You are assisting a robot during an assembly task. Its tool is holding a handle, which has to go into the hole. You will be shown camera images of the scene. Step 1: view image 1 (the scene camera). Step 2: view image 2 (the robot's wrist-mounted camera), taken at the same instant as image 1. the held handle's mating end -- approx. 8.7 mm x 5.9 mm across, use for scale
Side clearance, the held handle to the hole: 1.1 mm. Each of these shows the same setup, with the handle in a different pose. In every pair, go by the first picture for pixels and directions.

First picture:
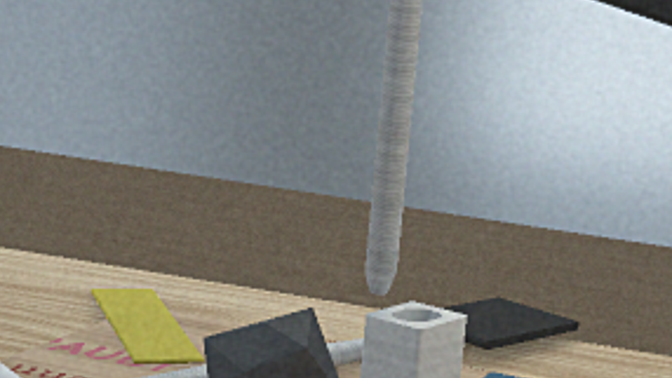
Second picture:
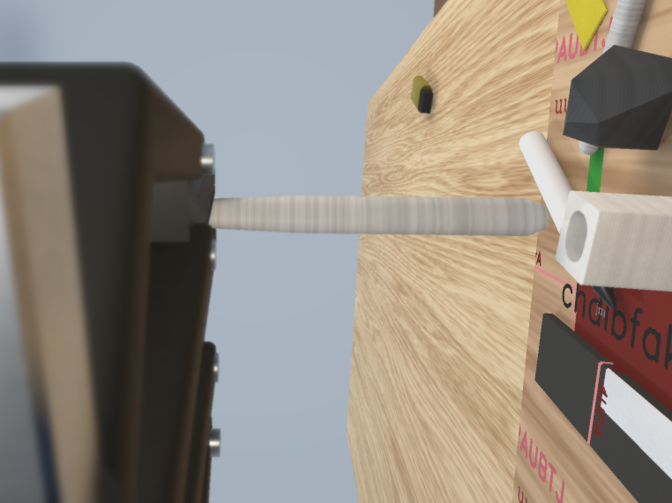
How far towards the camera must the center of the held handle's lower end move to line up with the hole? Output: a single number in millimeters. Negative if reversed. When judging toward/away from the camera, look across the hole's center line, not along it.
6
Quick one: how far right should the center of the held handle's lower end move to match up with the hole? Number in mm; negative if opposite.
8
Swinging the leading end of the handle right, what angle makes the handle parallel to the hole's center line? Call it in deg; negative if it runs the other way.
0

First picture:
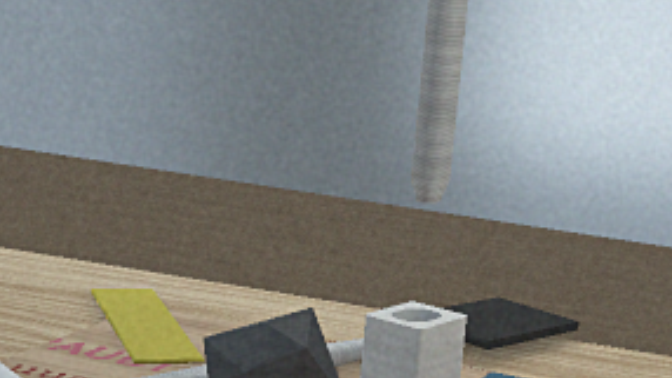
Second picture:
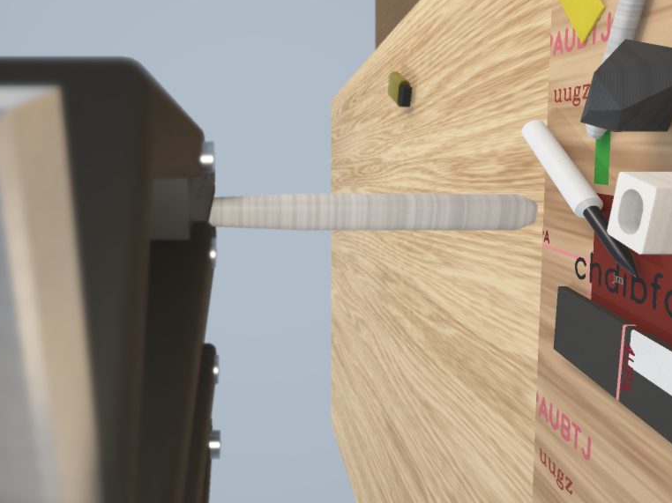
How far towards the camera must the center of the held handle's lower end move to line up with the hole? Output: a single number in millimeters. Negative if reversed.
0
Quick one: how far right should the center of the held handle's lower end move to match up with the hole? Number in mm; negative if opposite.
0
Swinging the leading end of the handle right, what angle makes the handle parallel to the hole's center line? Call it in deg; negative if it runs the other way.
0
